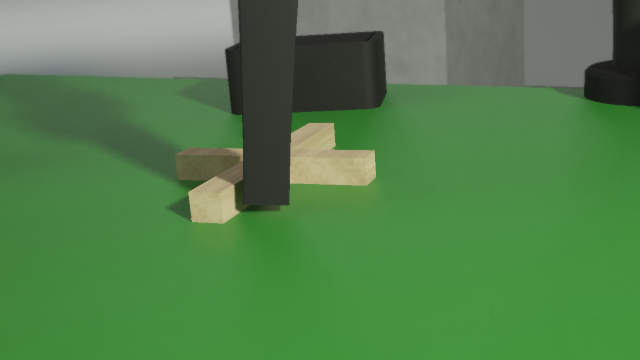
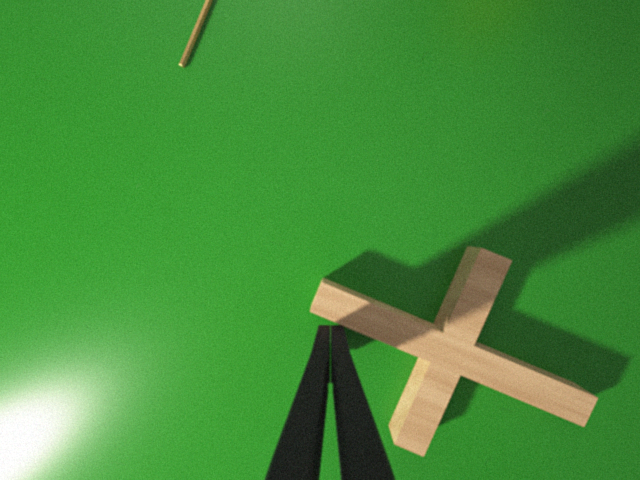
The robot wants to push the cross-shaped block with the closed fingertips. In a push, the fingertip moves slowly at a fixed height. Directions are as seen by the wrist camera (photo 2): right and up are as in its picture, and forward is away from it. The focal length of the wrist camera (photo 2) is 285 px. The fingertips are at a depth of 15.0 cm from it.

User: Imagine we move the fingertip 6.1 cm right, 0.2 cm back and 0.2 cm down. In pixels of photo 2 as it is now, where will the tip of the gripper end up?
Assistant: (448, 348)

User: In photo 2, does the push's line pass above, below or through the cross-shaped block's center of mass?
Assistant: Through it

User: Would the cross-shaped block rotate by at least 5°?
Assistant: No.
